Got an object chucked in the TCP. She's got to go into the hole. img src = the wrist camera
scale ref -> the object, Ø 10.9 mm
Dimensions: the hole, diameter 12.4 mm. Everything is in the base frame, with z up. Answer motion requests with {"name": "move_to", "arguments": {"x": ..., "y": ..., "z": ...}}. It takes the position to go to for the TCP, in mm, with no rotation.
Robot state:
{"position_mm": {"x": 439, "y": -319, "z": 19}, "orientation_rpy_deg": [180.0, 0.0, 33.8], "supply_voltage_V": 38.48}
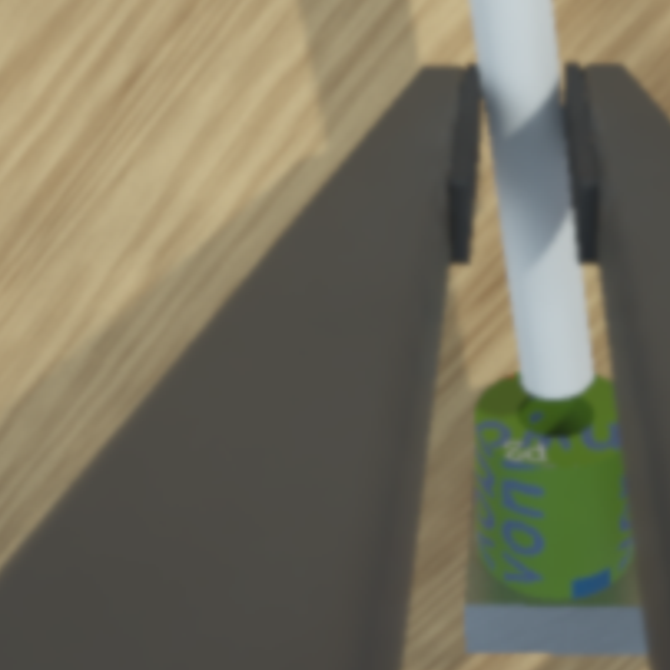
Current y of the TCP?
-319 mm
